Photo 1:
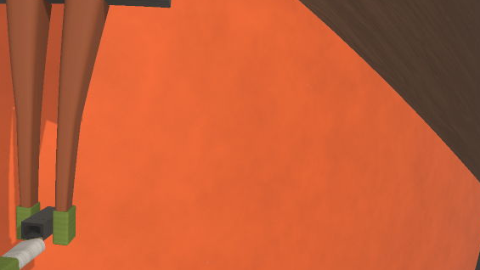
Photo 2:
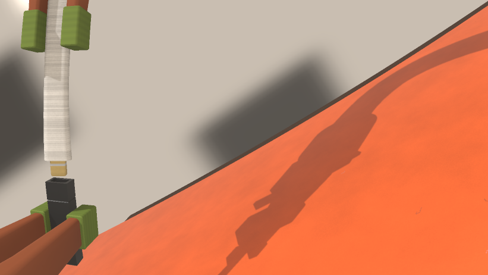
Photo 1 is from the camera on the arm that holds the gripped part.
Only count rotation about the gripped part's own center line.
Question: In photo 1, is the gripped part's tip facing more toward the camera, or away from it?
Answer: Away
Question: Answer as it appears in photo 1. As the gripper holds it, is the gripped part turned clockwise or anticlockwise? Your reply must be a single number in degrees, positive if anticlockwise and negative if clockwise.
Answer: 14
